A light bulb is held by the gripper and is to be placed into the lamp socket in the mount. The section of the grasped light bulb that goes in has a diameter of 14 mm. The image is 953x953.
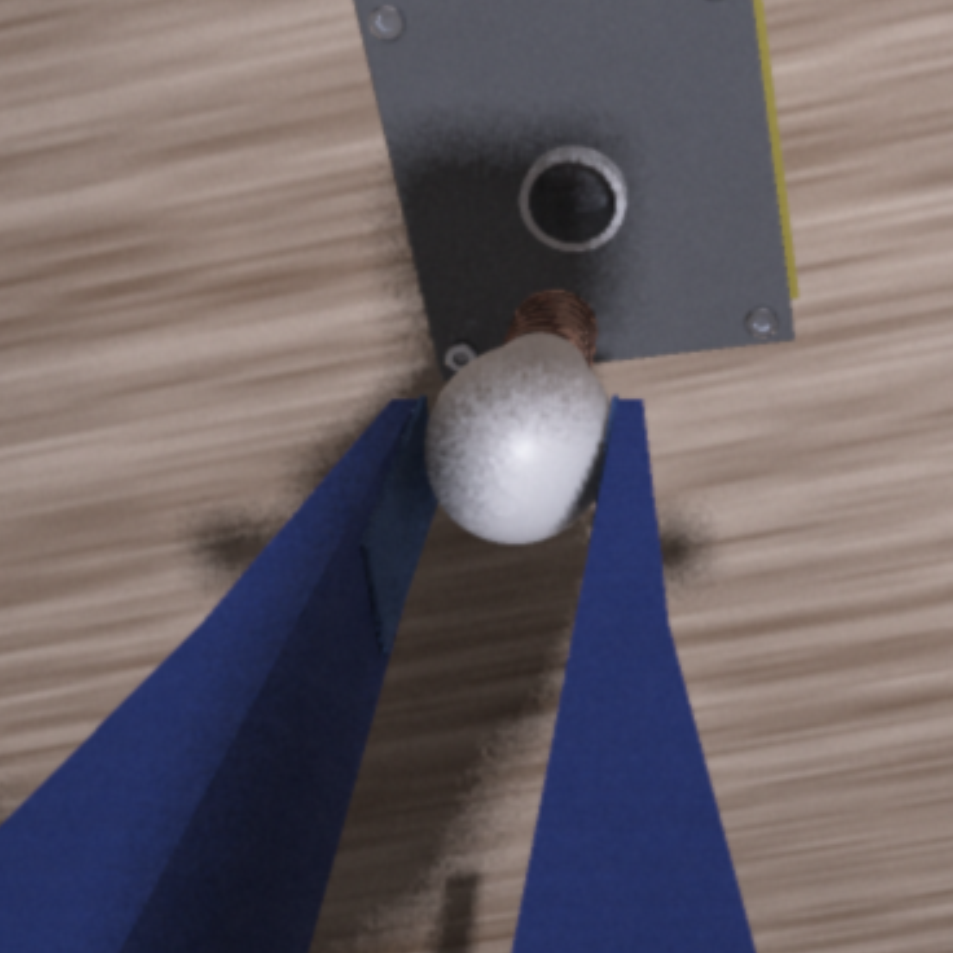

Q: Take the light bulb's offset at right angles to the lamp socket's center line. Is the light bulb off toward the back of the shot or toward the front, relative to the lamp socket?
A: Toward the back
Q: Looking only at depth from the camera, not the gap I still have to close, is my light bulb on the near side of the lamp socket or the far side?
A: It's on the far side.
